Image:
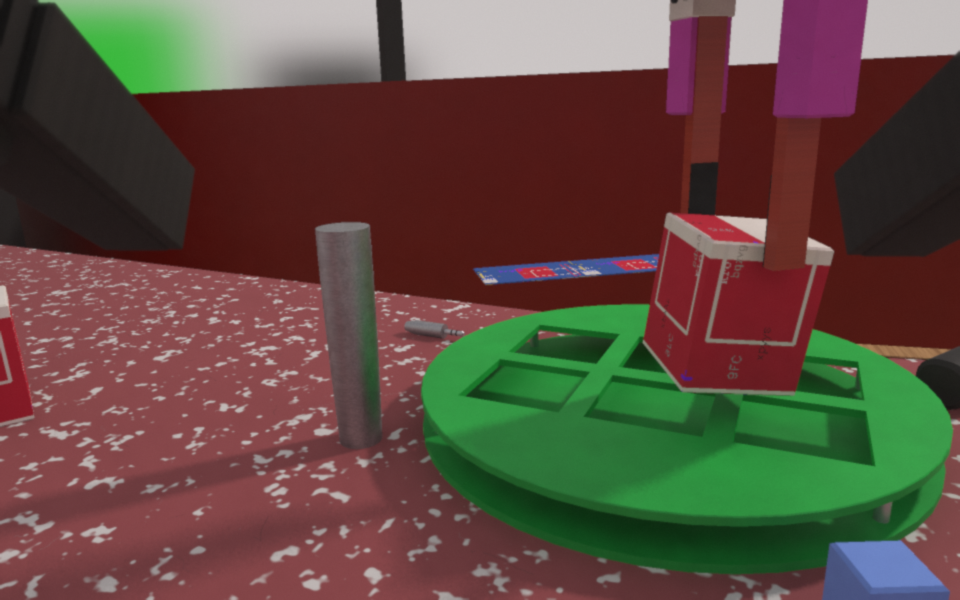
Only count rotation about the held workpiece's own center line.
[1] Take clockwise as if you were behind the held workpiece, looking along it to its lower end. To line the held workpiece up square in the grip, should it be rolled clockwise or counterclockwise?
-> counterclockwise
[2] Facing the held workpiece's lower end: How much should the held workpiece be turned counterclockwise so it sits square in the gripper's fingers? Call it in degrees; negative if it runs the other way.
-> -10
